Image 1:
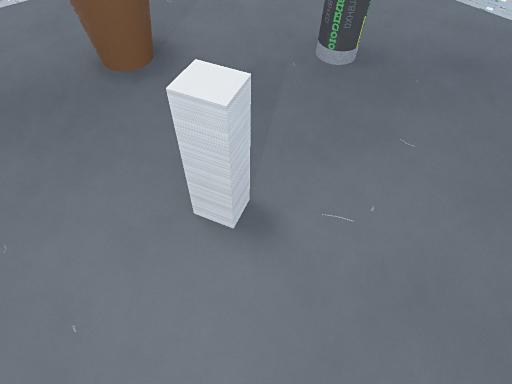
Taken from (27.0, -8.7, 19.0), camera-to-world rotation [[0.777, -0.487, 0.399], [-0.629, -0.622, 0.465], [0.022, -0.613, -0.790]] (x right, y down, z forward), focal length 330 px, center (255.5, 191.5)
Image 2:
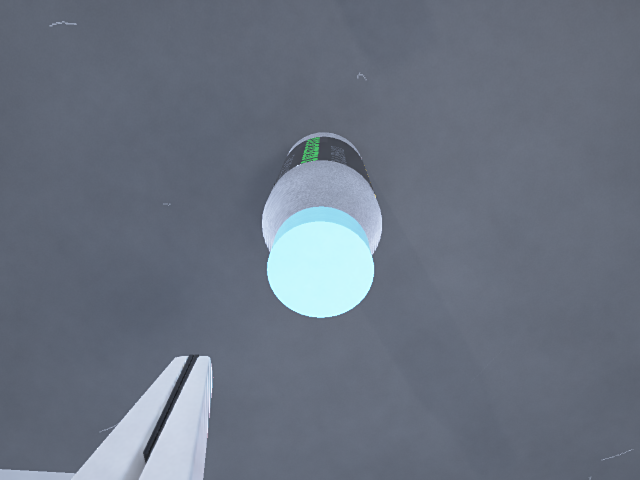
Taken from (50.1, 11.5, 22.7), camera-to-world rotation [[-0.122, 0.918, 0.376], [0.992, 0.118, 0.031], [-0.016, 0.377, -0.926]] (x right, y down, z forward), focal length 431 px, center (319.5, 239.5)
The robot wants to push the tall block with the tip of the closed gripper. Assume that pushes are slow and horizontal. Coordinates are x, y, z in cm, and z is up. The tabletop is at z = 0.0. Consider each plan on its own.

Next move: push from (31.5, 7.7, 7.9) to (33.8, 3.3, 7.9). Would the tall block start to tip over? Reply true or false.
true

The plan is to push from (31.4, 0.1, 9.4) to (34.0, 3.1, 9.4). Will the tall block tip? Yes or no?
Yes
